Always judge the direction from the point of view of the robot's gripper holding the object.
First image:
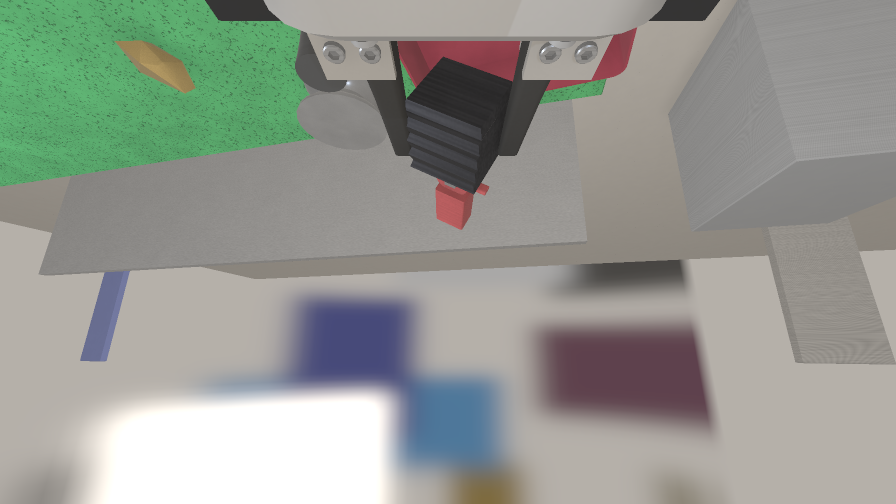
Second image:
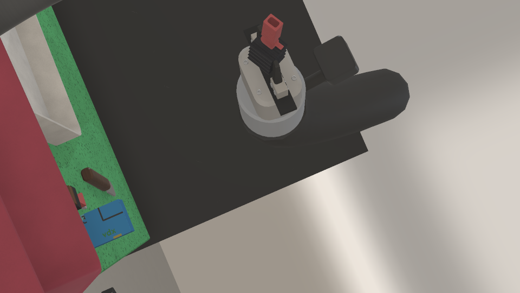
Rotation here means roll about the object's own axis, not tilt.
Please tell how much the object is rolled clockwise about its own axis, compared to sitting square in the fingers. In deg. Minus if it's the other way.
28

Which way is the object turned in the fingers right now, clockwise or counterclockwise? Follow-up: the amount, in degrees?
28° clockwise

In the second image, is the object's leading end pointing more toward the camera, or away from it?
toward
